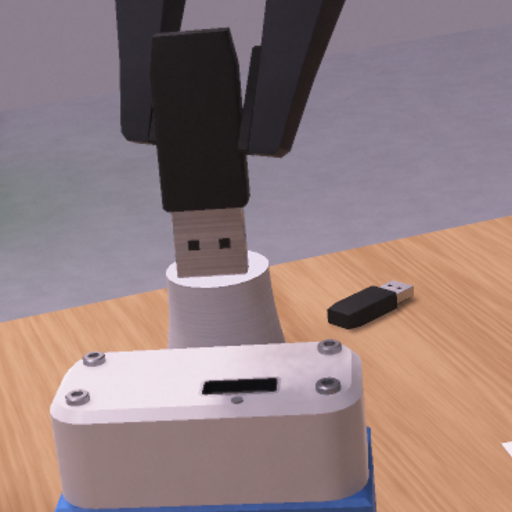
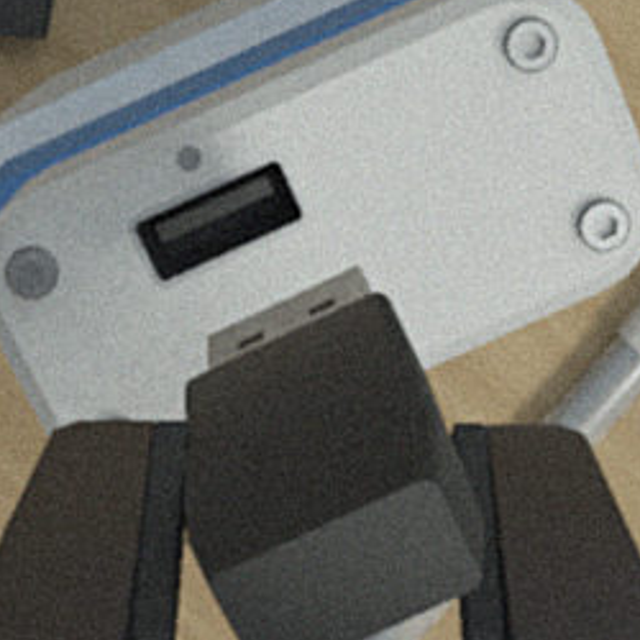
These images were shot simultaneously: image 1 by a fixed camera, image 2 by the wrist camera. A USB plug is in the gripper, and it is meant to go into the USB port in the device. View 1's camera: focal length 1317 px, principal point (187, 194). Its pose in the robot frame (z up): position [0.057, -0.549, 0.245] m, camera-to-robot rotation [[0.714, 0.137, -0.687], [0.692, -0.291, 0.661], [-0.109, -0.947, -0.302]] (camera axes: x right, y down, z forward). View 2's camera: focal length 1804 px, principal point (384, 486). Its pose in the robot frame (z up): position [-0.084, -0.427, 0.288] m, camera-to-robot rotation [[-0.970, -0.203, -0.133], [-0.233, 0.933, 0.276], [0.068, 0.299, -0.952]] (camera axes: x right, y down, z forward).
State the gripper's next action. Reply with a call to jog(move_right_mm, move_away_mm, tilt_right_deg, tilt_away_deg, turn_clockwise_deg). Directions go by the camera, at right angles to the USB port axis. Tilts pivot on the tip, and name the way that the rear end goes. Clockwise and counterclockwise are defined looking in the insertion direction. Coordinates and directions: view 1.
jog(2.4, -6.8, -1, -6, 1)
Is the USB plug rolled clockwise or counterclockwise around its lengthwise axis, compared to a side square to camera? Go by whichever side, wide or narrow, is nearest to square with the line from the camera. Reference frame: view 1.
clockwise
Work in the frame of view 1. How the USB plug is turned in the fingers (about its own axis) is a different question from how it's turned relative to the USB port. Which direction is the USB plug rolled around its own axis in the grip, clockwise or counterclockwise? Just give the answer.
counterclockwise
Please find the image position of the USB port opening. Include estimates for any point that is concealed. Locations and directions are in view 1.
(239, 386)
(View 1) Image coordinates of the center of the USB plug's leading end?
(213, 273)
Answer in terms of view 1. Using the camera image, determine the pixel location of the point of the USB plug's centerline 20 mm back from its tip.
(202, 159)
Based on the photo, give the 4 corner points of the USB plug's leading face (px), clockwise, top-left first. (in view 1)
(180, 271), (249, 267), (247, 274), (177, 278)
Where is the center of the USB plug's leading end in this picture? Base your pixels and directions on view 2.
(295, 326)
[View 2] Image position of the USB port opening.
(219, 221)
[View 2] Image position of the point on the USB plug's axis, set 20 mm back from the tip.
(315, 428)
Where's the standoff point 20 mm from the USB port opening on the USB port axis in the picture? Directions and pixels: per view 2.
(213, 267)
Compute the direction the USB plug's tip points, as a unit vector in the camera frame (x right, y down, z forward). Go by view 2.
[-0.11, -0.39, 0.92]
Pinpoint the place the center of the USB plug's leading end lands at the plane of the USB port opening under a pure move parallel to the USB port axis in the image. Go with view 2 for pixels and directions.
(290, 277)
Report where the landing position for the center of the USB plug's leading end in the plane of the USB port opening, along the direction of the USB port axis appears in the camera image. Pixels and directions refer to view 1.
(224, 370)
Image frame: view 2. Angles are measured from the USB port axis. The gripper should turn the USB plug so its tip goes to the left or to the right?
So the tip goes to the right.
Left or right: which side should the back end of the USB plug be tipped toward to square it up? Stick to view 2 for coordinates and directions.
Left
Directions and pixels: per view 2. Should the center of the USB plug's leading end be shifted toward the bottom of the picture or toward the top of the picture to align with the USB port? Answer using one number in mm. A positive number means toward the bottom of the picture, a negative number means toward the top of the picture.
-4.6
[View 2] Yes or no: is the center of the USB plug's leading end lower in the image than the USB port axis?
yes
